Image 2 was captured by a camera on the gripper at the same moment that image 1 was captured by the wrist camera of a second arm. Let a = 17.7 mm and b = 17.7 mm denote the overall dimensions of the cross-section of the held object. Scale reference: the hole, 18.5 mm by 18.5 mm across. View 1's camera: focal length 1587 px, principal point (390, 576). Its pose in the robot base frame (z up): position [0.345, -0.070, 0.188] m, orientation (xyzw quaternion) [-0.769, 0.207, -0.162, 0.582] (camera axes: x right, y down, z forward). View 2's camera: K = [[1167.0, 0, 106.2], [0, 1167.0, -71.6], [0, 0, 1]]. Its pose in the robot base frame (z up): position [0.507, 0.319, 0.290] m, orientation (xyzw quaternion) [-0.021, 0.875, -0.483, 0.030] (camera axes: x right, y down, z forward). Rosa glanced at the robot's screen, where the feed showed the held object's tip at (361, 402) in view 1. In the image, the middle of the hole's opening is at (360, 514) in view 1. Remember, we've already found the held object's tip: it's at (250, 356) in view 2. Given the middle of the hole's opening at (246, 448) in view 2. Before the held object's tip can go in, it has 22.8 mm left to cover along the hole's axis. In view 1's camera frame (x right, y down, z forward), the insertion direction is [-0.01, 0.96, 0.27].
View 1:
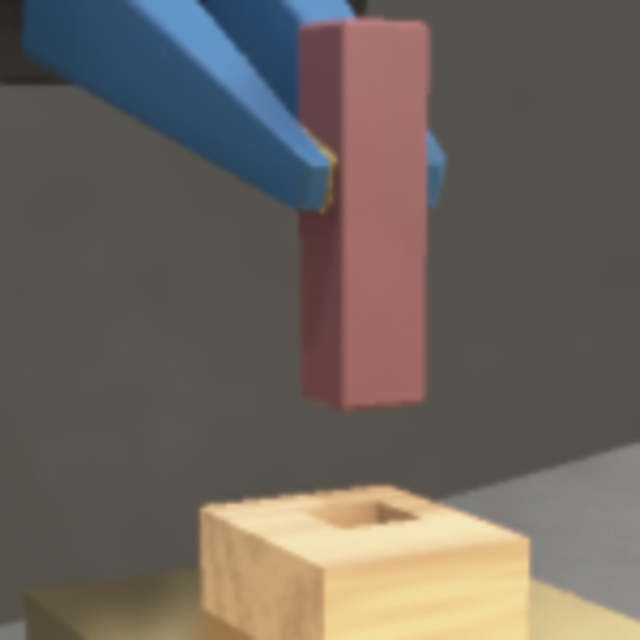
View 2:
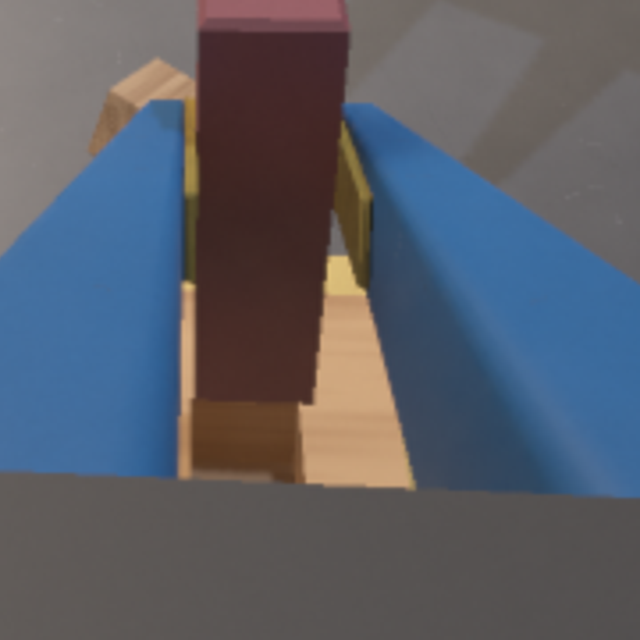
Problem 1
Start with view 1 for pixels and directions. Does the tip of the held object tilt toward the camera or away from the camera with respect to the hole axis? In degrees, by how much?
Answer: 0 degrees

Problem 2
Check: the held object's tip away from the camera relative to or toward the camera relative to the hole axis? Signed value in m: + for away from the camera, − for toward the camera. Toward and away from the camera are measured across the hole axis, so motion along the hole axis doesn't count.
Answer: -0.0003

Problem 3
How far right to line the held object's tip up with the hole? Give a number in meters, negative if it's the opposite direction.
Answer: -0.0002

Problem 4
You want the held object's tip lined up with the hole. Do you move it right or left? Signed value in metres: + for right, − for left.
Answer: -0.0002
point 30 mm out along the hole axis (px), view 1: (360, 365)
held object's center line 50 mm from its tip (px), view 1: (362, 139)
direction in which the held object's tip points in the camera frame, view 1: [-0.01, 0.96, 0.27]
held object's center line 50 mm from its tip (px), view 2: (263, 110)
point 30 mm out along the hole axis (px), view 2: (252, 327)
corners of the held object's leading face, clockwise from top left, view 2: (200, 314), (298, 317), (305, 402), (200, 398)
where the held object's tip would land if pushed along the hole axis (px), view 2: (246, 446)
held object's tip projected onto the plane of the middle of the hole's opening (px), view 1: (361, 515)
